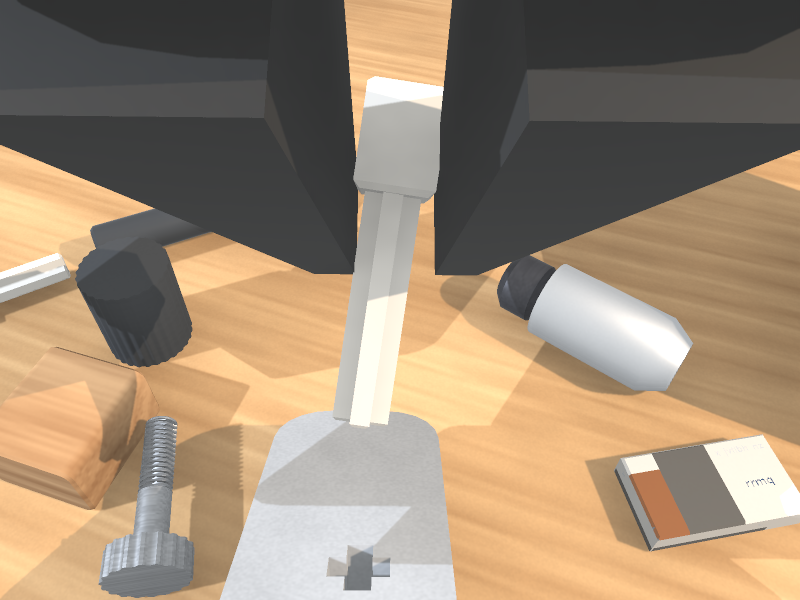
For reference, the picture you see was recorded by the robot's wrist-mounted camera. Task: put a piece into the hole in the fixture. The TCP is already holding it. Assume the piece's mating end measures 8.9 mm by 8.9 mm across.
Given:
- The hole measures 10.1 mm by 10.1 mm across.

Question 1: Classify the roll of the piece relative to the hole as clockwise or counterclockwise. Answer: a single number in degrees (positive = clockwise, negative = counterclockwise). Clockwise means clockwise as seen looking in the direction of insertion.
0
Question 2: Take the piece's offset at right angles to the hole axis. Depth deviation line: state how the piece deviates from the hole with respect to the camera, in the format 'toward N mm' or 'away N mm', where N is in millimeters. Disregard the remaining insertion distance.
away 7.2 mm
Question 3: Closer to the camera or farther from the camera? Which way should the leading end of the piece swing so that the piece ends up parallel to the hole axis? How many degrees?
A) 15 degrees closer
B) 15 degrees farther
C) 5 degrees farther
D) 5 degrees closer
B
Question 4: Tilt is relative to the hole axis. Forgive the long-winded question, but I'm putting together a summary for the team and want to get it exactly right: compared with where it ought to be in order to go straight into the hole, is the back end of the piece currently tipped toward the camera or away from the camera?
Away
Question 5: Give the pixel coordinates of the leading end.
(359, 421)
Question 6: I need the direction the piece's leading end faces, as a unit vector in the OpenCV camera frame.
[-0.15, 0.99, 0.05]
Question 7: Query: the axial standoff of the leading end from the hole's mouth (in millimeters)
22.5 mm
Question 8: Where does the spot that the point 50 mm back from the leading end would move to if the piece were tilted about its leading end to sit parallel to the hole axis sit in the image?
(356, 98)
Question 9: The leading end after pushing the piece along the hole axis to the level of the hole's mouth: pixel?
(361, 536)
